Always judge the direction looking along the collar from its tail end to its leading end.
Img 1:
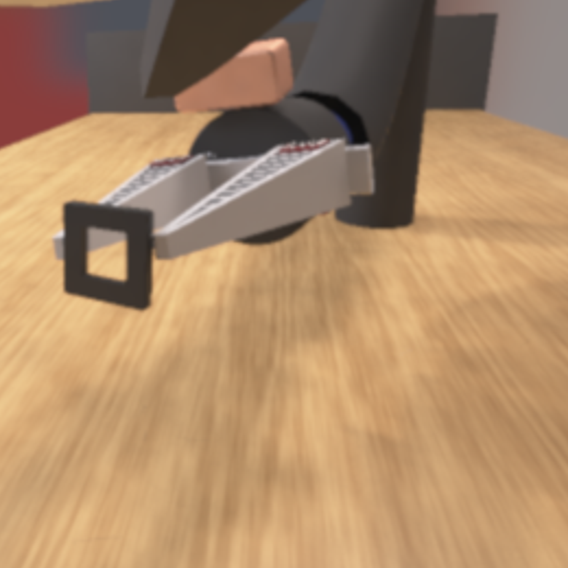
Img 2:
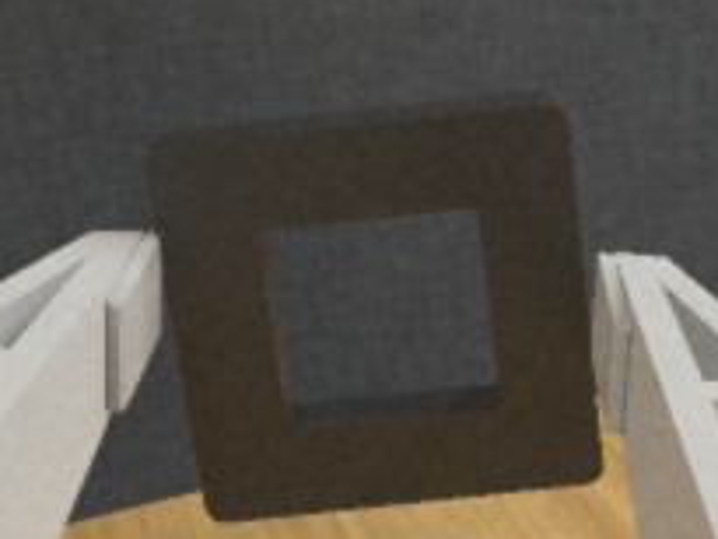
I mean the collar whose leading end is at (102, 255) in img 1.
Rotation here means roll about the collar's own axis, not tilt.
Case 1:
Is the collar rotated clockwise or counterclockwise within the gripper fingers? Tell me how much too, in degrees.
counterclockwise, 9 degrees
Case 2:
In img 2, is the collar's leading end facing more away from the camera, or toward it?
away
